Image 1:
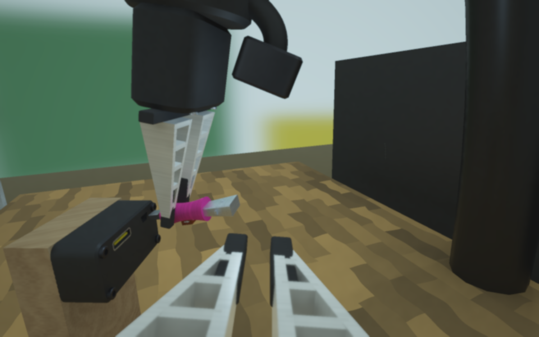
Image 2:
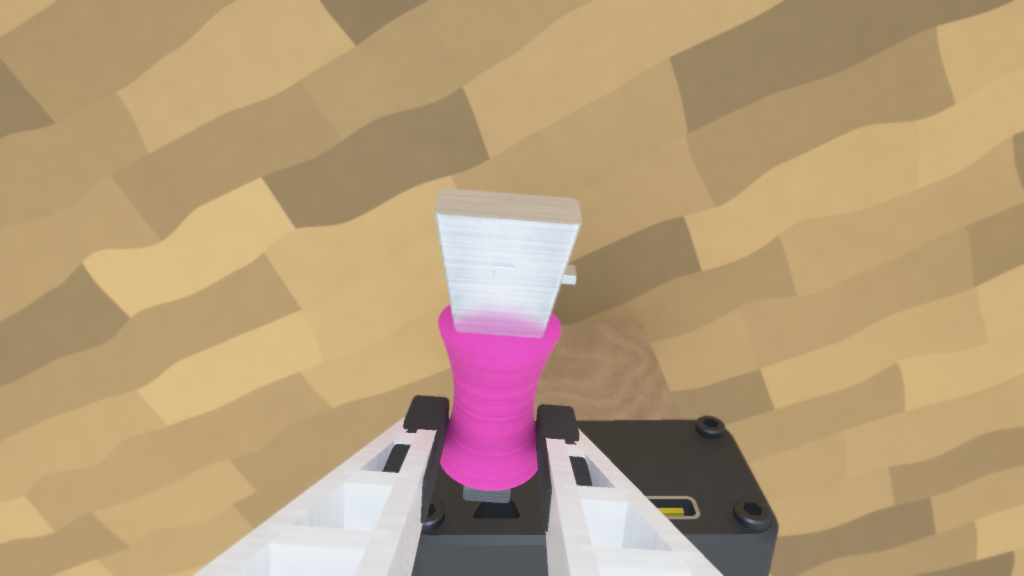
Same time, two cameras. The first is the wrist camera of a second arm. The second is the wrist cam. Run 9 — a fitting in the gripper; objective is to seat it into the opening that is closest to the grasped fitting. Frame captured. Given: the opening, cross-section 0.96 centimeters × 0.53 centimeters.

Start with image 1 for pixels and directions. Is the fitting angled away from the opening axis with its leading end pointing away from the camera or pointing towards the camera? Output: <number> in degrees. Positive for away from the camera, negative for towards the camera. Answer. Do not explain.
10
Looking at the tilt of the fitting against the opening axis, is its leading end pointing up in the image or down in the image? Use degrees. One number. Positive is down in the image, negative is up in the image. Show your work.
Leading end at [152, 215]
50 mm back along its center line: [217, 207]
If it were straight, that would be at [221, 215]
The difference has a component of 8.1 px up in the image
At about 1.45 px/mm, that's 8.1 / 1.45 = 5.6 mm
Its tail end leans asin(5.6 / 50) = 6° that way, so its leading end points down in the image
=> 6
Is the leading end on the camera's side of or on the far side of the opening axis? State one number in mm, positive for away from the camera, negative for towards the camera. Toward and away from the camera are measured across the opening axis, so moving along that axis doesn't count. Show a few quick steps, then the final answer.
Image 1: leading end at [152, 215], opening at [144, 217]
Image 2: leading end at [487, 491], opening at [497, 508]
Let g be the gap along the axis, d the offset away from image 1's camera, and s the offset downward in image 1
s ≈ -1.4 mm
In image 1 it looks 5.3 mm out along the axis: 0.9 g + 0.43 d = 5.3
In image 2 it looks -1.8 mm across the axis (right is positive): -0.87 d + 0.5 s = -1.8
Solving: g = 5.3 mm, d = 1.3 mm
=> 1.3
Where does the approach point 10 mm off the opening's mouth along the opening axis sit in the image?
[158, 217]
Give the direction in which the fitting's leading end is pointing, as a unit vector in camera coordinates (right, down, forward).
[-0.97, 0.15, 0.21]
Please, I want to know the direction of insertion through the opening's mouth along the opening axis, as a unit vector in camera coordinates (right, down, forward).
[-1.00, 0.01, 0.06]
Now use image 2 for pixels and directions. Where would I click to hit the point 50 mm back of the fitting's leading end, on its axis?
[502, 284]
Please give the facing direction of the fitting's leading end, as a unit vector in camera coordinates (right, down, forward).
[-0.07, 0.84, 0.54]
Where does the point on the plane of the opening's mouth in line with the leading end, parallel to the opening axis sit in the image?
[488, 511]
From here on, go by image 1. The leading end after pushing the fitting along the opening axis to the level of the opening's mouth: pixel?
[145, 215]
